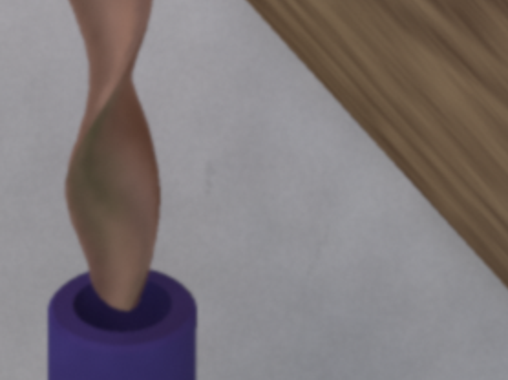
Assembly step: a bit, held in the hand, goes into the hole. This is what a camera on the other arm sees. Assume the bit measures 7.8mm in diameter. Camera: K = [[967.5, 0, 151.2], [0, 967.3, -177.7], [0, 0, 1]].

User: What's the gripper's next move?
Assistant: Swing the bit's back end 2 deg further from the camera, pivoting on its leading end. Shift the bit 0.7 mm to the right and 1.3 mm further from the camera. Then push it straight in.
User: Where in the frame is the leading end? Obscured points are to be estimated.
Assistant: (114,283)
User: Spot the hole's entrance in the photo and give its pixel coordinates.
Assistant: (122,302)
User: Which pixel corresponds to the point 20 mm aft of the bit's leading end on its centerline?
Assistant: (109,47)
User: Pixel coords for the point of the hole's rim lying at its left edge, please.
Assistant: (73,303)
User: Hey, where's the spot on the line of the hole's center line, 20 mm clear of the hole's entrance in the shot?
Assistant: (123,68)
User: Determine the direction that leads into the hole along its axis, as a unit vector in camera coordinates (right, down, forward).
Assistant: [-0.01, 1.00, 0.07]
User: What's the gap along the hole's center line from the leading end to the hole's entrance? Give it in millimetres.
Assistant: 2.4 mm
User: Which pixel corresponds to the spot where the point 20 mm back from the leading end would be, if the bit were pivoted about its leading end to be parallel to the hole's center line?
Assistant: (115,44)
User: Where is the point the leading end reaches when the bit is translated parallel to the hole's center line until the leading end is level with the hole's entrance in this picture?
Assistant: (114,311)
